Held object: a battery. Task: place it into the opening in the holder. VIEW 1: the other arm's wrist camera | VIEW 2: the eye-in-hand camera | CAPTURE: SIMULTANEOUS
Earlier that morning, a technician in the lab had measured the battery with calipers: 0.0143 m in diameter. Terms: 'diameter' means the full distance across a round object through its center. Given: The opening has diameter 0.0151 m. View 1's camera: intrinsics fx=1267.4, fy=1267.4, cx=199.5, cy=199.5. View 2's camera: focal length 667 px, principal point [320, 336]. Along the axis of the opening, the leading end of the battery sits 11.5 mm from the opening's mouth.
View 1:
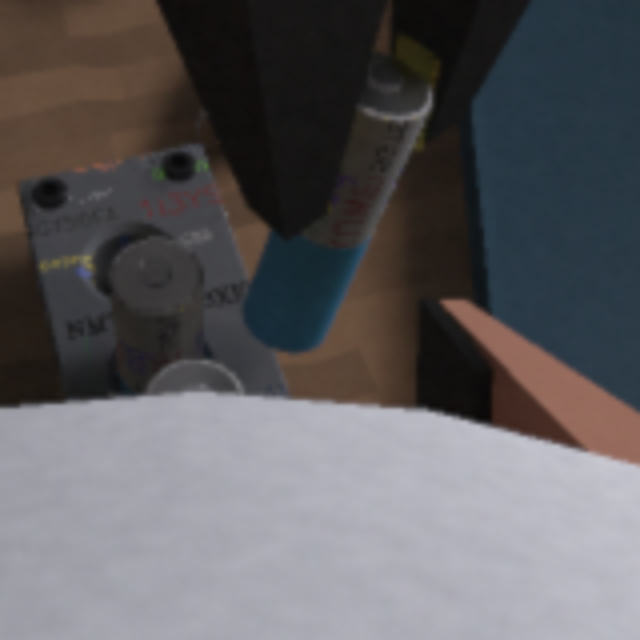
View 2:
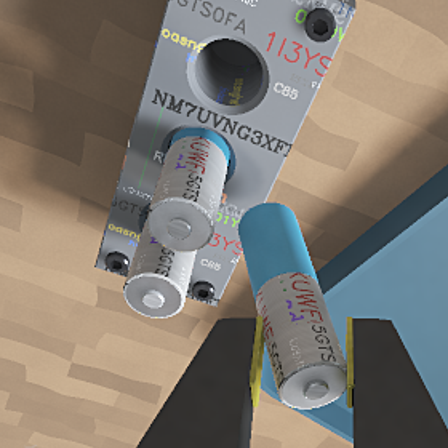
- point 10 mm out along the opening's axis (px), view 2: [222, 97]
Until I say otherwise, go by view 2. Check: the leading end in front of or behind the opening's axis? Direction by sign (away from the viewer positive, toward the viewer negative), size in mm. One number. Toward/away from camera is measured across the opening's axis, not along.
28.9
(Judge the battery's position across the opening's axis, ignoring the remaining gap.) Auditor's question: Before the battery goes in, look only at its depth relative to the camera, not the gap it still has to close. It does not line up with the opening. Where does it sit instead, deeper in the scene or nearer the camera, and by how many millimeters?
Deeper in the scene, 28.9 mm
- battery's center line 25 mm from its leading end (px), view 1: [328, 211]
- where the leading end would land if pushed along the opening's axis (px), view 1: [281, 356]
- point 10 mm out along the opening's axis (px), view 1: [128, 228]
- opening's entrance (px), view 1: [131, 262]
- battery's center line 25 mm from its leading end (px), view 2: [288, 297]
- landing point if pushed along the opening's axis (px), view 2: [270, 198]
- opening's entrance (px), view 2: [228, 76]
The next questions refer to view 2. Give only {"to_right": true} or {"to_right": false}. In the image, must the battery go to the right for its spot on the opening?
{"to_right": false}
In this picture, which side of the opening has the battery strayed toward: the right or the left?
It has strayed toward the right.
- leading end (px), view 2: [267, 225]
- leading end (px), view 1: [284, 319]
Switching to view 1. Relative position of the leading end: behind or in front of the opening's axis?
in front
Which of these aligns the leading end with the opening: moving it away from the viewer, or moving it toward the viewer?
away
